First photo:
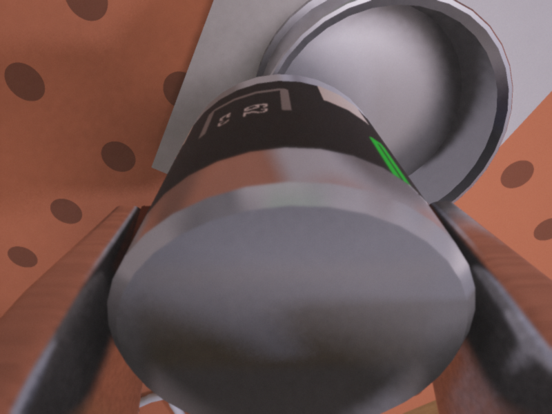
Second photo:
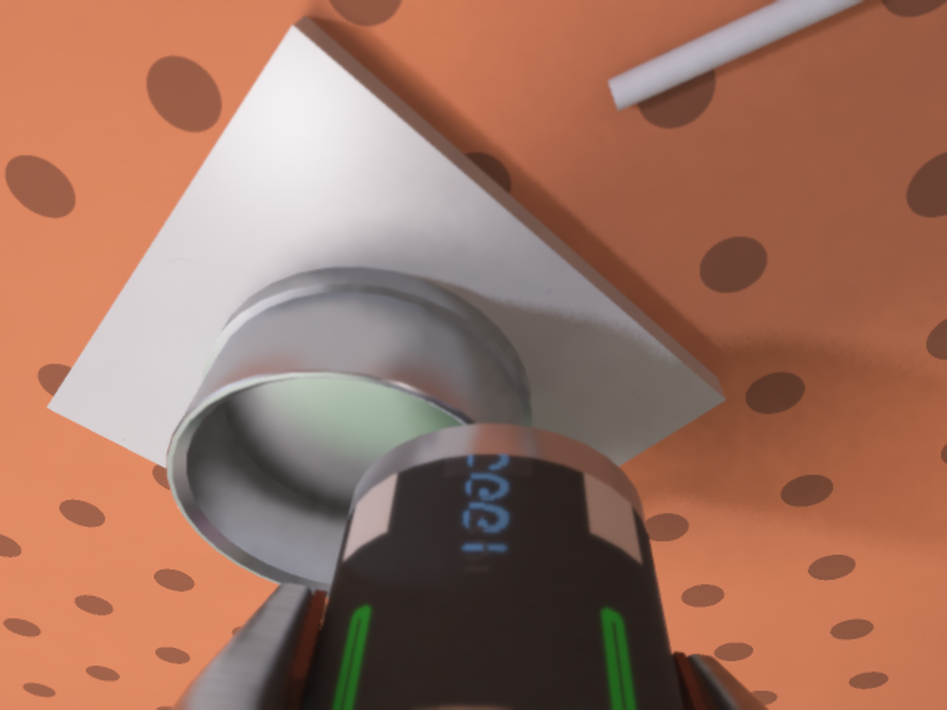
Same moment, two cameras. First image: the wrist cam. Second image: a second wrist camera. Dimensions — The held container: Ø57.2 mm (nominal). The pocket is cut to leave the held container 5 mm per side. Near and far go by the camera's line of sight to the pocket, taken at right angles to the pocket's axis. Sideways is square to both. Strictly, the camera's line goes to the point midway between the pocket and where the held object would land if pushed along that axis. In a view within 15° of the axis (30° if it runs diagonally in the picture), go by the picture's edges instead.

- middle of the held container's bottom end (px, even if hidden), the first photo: [281, 172]
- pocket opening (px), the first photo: [381, 136]
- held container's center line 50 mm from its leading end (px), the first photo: [289, 300]
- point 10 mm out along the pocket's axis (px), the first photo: [391, 150]
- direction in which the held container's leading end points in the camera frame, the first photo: [-0.02, -0.54, 0.84]
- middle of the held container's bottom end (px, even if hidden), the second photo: [496, 519]
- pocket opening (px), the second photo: [347, 506]
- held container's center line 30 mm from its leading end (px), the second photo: [492, 670]
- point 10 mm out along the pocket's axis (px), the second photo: [336, 548]
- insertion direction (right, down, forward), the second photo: [0.05, -0.62, 0.78]
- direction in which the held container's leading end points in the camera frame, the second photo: [0.05, -0.62, 0.78]
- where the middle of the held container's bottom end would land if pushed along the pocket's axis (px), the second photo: [496, 505]
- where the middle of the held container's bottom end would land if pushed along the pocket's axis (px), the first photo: [280, 167]

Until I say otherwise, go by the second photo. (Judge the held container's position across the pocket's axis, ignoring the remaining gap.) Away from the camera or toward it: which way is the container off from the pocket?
toward

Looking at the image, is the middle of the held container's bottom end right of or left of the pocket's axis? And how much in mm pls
right, 30.4 mm
